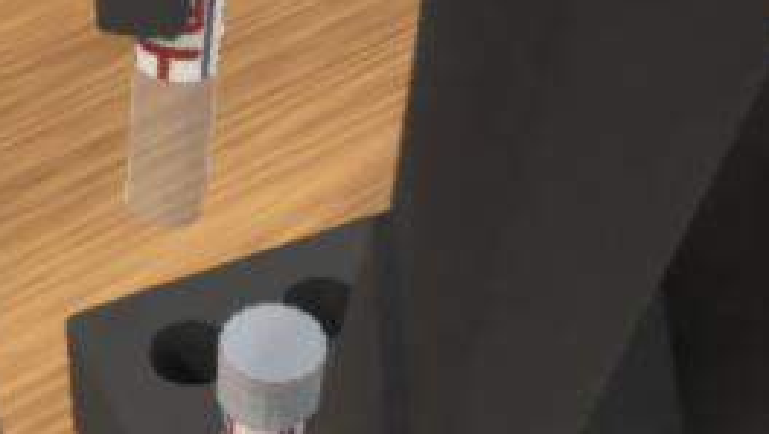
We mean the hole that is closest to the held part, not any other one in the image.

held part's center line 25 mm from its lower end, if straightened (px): [167, 62]
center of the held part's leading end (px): [165, 207]
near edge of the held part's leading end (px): [164, 227]
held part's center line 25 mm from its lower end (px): [178, 45]
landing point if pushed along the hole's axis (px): [163, 323]
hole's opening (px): [191, 353]
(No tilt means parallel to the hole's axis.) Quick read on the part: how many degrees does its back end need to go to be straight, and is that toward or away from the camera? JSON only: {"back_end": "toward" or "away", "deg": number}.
{"back_end": "toward", "deg": 9}
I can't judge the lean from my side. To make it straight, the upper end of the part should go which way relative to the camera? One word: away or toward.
toward
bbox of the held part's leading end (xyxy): [129, 188, 199, 227]
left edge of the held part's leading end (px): [129, 204]
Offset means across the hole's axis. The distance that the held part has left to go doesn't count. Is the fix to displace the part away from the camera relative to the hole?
No
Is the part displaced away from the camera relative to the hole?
Yes
